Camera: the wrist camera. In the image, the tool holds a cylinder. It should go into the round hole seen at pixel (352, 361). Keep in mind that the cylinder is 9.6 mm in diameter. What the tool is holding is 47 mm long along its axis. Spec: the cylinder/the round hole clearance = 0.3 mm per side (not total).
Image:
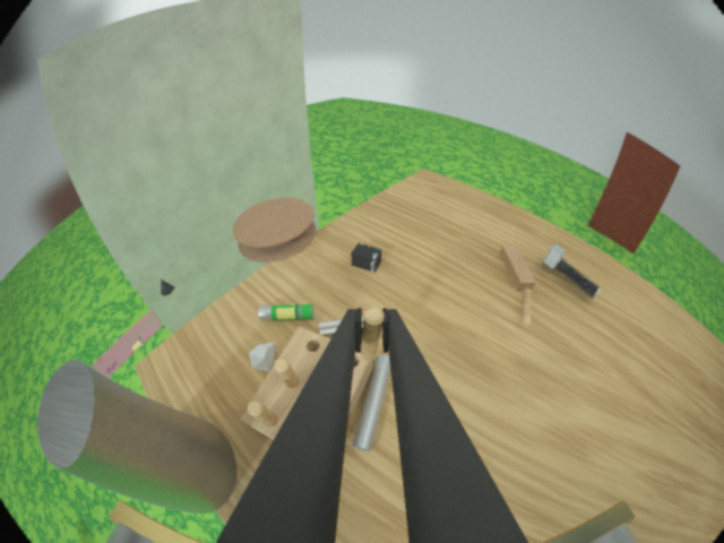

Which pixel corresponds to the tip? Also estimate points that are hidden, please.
[367, 354]
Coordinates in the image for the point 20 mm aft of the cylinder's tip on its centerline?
[369, 340]
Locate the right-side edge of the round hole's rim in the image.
[359, 360]
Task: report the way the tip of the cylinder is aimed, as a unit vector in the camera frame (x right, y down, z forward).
[-0.08, 0.65, 0.75]
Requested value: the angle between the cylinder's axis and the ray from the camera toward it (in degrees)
23.7
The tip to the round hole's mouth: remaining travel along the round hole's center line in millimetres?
24.7 mm
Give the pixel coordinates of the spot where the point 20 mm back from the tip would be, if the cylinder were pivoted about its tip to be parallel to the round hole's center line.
[367, 338]
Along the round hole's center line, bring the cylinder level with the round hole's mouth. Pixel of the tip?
[367, 371]
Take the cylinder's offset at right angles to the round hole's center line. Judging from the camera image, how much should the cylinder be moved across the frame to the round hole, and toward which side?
10.2 mm toward the left
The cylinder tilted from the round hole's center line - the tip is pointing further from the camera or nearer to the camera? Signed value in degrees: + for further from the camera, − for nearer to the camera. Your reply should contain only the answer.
3.8
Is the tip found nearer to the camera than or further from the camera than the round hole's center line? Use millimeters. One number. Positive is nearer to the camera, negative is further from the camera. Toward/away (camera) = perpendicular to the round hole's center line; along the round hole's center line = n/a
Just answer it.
8.2
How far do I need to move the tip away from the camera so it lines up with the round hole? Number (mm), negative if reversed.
8.2
